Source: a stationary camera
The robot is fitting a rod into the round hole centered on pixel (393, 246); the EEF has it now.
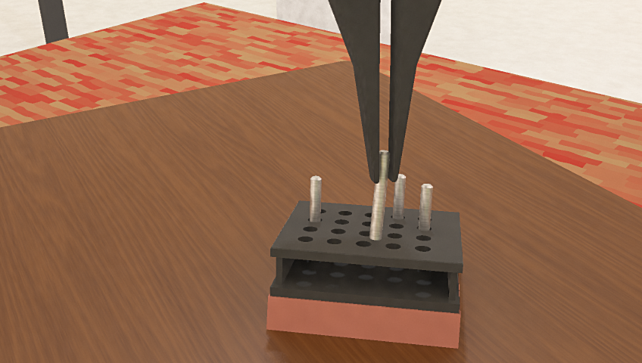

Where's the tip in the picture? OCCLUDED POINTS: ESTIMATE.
x=375, y=239

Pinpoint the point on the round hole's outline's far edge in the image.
x=393, y=243

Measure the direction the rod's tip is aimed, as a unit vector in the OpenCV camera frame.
[-0.07, 0.96, 0.28]

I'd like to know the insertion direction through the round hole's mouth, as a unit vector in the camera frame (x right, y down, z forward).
[-0.03, 0.96, 0.29]

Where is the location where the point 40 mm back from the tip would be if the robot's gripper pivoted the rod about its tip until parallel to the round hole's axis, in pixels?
x=379, y=157

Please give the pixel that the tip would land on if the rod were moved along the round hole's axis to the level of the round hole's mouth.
x=375, y=246

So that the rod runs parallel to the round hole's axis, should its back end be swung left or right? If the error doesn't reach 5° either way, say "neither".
neither
